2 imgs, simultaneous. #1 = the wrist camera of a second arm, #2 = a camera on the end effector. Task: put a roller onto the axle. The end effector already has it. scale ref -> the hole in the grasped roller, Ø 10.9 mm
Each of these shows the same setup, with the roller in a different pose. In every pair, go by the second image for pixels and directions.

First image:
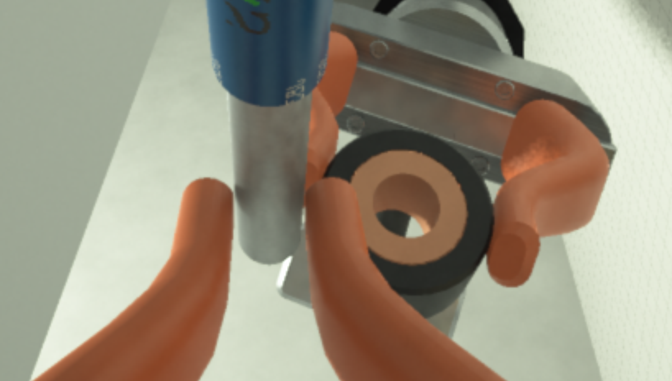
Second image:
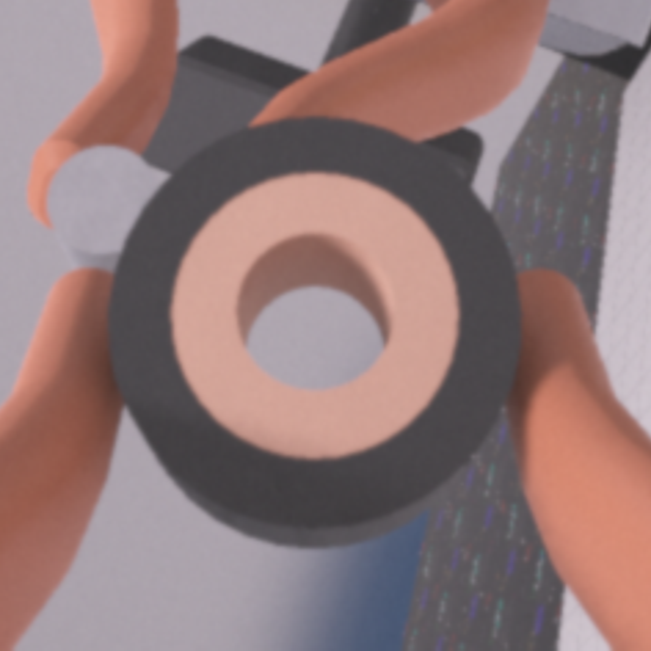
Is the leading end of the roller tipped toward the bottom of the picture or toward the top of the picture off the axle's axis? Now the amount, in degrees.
0°
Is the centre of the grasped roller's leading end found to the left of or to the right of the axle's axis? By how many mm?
18.2 mm right

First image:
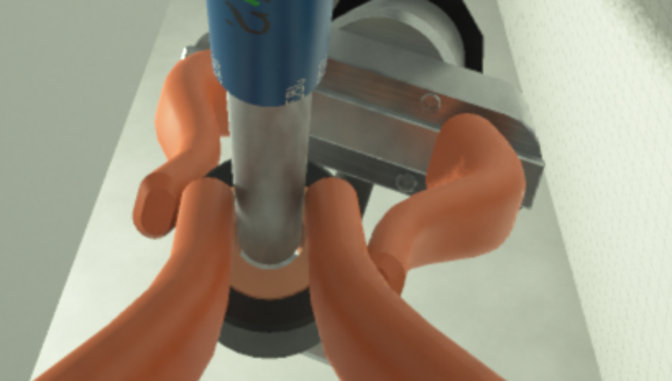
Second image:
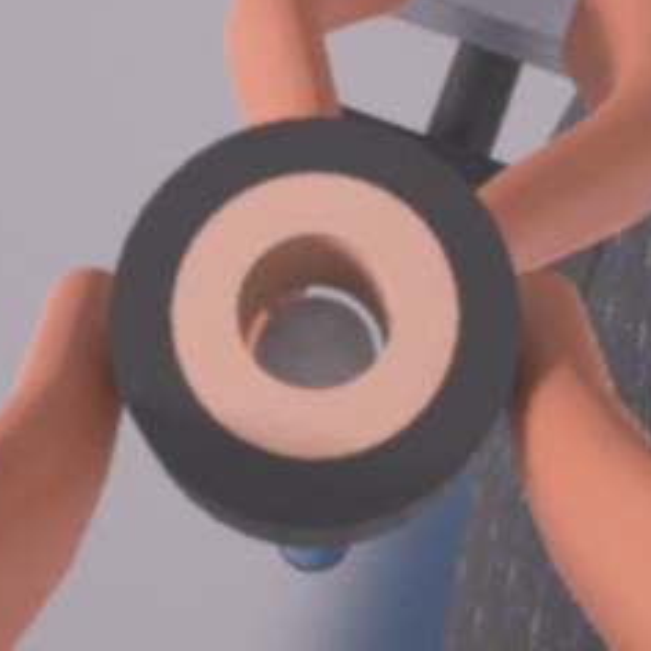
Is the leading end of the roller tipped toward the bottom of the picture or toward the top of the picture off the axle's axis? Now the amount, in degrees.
0°
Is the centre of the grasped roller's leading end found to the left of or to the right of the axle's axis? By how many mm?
0.0 mm

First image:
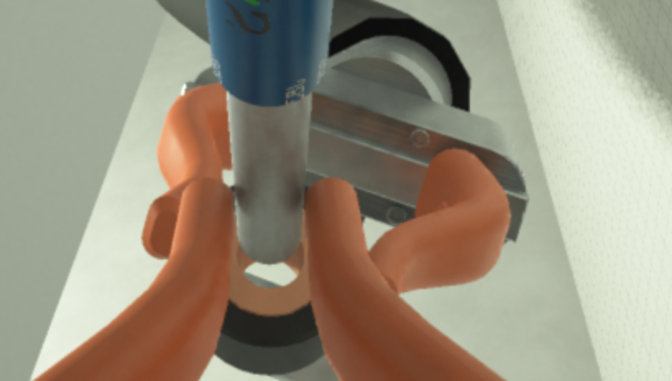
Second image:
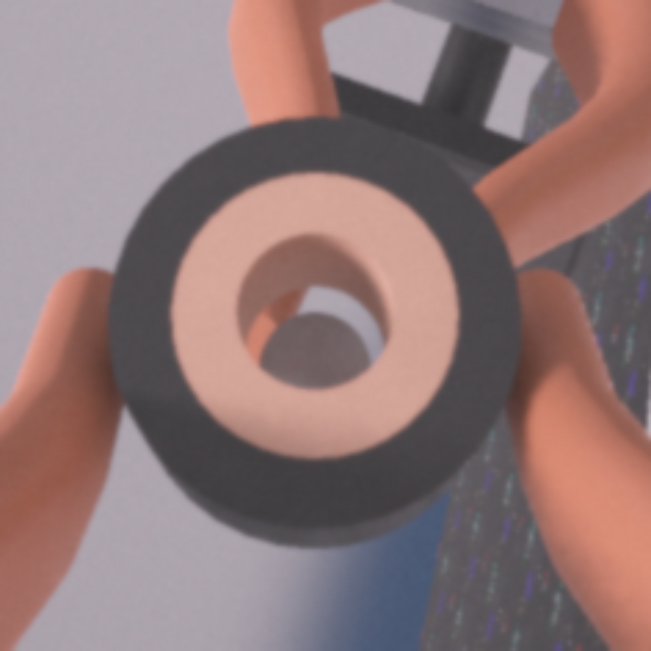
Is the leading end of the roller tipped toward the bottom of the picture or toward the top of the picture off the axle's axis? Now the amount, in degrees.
3° down
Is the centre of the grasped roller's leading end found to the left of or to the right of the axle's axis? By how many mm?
0.0 mm

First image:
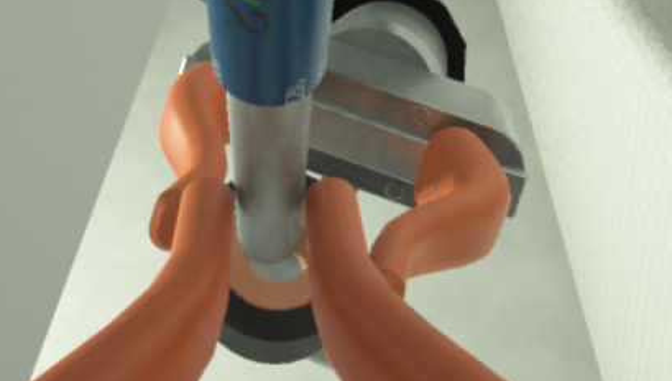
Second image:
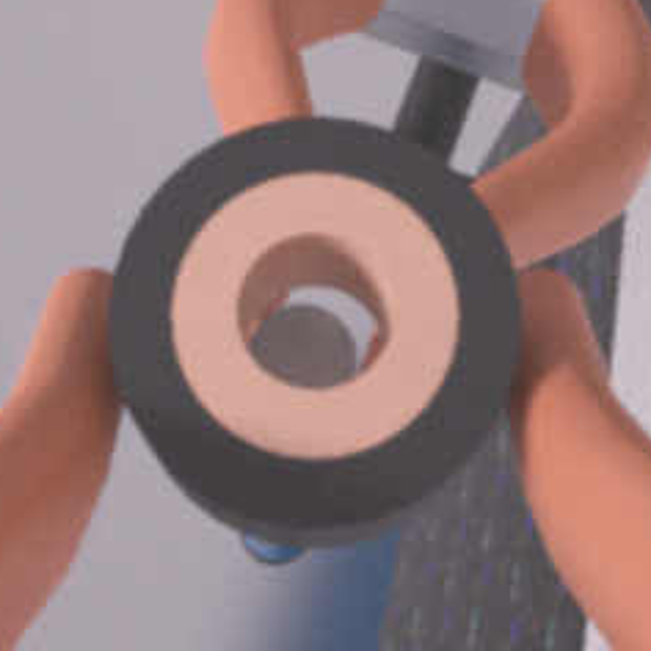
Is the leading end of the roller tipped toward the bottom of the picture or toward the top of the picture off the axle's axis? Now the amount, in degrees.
0°
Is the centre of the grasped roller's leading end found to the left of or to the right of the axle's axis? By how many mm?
0.8 mm right

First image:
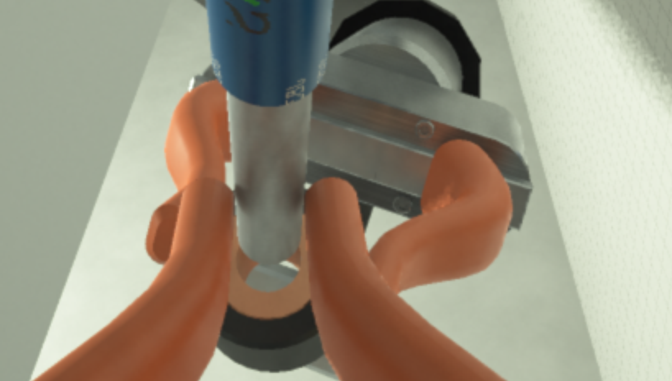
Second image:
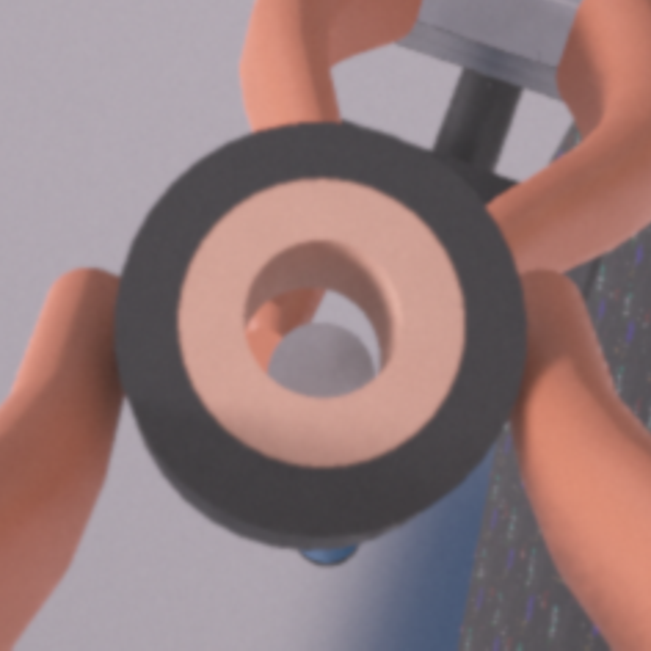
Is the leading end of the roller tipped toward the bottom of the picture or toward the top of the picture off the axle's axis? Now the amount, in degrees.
1° up
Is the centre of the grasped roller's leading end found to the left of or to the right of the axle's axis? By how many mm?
0.7 mm left
